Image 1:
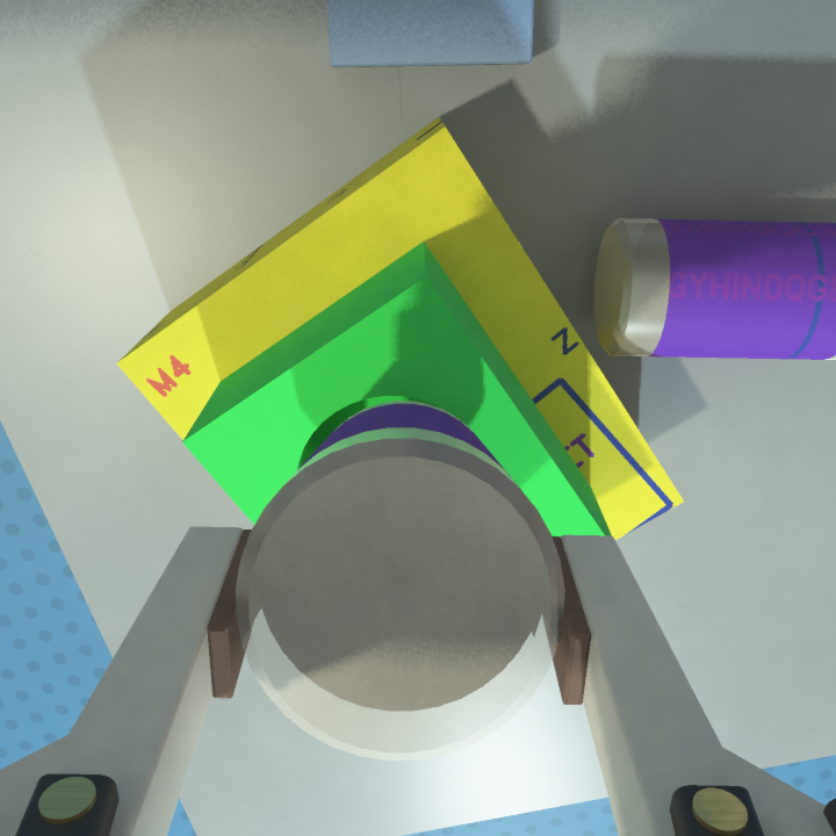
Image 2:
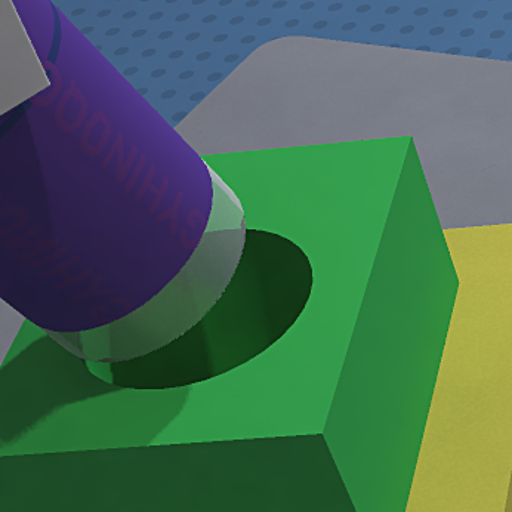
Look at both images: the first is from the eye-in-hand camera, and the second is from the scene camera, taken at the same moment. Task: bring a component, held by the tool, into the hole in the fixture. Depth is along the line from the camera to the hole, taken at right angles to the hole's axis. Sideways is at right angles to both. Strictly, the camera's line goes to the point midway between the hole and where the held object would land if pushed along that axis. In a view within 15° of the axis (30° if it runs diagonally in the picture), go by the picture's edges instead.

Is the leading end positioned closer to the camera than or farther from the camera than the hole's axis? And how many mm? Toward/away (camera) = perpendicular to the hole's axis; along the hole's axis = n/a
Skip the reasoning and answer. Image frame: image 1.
closer, 3.4 mm
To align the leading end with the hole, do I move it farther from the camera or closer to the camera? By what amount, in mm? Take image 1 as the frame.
farther, 3.4 mm
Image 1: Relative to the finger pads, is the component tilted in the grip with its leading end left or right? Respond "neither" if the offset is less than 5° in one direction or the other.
neither
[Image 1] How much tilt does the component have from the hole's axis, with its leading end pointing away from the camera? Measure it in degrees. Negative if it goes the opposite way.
18
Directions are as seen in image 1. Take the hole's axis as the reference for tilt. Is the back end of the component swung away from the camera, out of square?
No
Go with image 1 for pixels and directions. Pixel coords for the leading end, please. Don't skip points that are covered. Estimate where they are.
(403,492)
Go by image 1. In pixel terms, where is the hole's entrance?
(392,485)
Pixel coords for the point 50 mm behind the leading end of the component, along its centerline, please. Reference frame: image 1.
(402,544)
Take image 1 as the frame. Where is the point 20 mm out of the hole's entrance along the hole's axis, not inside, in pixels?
(390,529)
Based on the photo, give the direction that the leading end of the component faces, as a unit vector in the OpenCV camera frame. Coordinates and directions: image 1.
[-0.01, -0.08, 1.00]
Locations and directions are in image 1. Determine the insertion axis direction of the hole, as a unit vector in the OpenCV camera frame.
[0.00, -0.38, 0.92]
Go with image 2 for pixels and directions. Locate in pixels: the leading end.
(153,271)
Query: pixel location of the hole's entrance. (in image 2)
(195,304)
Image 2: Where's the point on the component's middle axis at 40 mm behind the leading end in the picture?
(6,137)
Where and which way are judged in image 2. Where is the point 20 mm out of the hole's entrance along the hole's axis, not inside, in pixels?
(155,221)
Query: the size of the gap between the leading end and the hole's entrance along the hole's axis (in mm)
9.8 mm
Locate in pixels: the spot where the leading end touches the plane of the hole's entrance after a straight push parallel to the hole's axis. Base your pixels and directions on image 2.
(172,311)
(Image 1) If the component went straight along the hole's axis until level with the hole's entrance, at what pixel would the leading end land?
(403,472)
